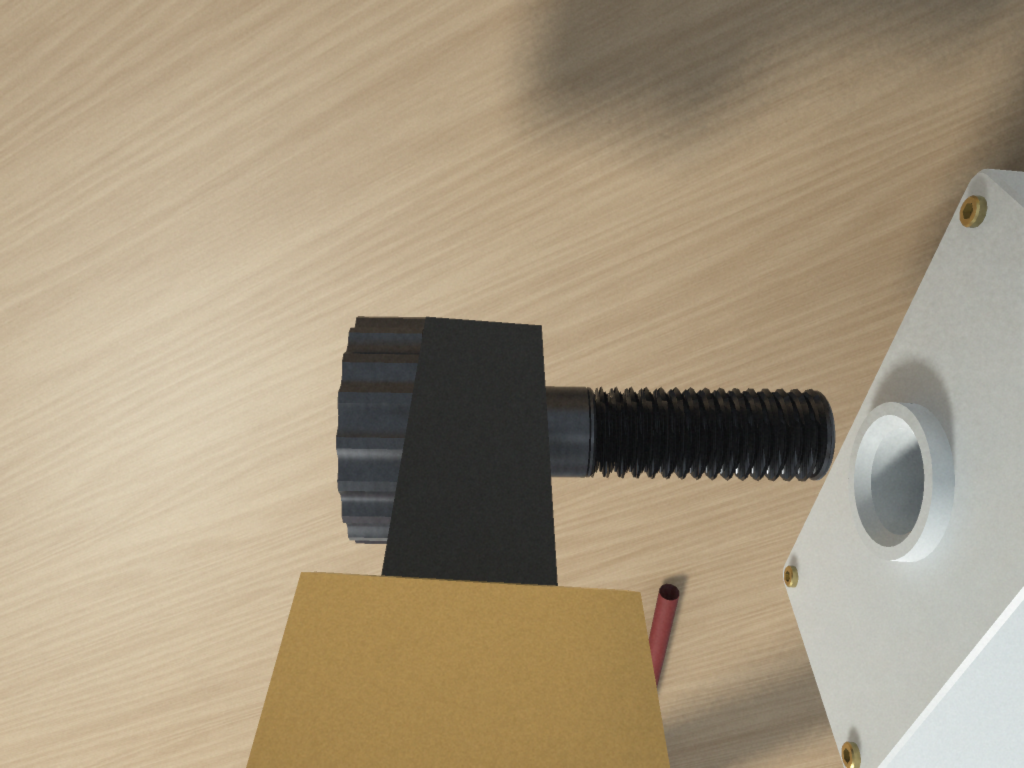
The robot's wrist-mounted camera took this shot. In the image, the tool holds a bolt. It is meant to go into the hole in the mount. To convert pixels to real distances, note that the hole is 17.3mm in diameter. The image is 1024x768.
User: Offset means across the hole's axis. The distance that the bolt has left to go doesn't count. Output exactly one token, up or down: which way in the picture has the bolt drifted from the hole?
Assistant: up
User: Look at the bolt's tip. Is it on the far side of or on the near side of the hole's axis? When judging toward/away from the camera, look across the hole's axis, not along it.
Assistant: far side
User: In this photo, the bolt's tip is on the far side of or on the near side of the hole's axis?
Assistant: far side
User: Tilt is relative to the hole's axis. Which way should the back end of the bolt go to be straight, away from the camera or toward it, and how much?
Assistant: Toward the camera, 3 degrees.
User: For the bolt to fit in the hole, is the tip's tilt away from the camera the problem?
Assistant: No
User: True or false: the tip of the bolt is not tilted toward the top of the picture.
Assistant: False
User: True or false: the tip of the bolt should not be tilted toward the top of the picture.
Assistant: True
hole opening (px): x=886, y=480
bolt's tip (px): x=817, y=435
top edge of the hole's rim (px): x=888, y=427
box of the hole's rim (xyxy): [859, 427, 916, 534]
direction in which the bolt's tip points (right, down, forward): [1.00, 0.01, 0.00]
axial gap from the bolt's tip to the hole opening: 8.7 mm
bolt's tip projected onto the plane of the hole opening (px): x=867, y=438
